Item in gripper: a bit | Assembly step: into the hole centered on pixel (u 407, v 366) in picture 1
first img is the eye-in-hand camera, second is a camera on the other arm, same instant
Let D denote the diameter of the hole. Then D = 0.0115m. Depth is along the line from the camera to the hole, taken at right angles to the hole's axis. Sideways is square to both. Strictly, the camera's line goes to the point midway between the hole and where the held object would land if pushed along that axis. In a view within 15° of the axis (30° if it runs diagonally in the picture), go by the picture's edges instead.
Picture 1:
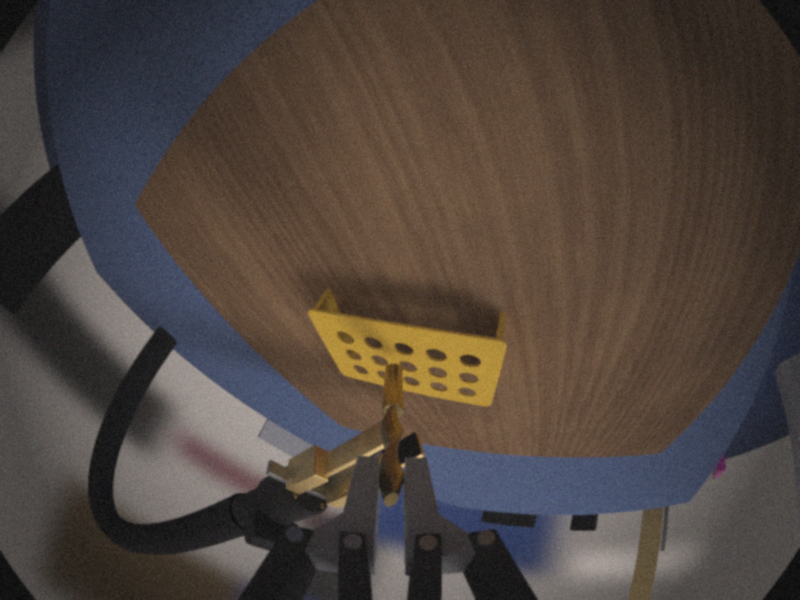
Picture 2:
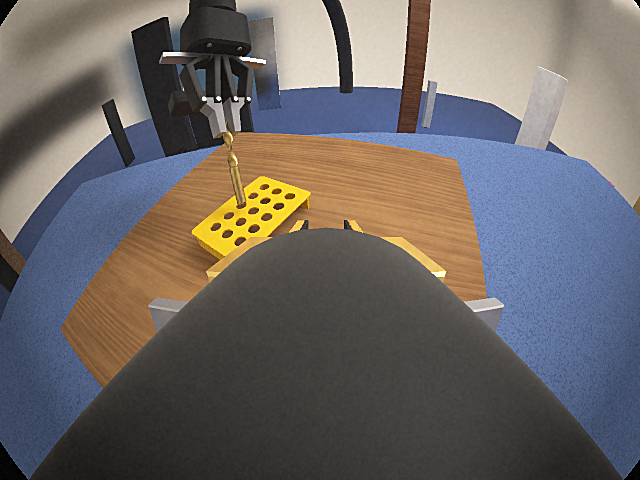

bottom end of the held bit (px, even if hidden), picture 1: [393, 369]
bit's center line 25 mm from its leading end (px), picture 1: [393, 398]
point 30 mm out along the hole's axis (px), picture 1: [390, 412]
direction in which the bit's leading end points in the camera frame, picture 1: [0.00, -0.33, 0.94]
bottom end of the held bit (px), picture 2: [242, 203]
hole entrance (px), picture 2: [253, 210]
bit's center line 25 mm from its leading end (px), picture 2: [236, 178]
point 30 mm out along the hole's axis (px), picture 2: [246, 185]
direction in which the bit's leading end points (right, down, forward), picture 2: [0.20, 0.95, 0.23]
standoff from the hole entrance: 8.5 mm
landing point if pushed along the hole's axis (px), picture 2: [244, 210]
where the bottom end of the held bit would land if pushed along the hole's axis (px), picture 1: [398, 357]

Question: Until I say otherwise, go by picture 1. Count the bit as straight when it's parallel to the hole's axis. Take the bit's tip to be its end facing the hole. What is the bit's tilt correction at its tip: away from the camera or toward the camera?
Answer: The tip needs 32° toward the camera.

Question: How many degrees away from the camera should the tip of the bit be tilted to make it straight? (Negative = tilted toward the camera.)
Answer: -32°

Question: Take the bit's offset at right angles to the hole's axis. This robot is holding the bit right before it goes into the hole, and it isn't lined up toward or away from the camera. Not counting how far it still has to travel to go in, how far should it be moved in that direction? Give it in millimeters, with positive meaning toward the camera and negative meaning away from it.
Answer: -7.2 mm

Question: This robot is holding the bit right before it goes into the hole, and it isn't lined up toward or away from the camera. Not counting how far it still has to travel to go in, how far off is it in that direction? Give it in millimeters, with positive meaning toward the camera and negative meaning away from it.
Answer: +7.2 mm

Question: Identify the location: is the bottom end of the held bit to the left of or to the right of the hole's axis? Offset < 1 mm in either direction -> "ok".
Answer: left

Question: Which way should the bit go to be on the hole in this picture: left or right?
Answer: right

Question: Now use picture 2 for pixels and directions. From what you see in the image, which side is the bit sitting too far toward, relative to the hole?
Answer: The left

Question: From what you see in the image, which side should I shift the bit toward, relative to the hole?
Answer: The right

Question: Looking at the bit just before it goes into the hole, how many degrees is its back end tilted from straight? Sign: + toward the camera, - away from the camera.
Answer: -34°

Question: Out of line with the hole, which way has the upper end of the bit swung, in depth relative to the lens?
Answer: Away from the lens
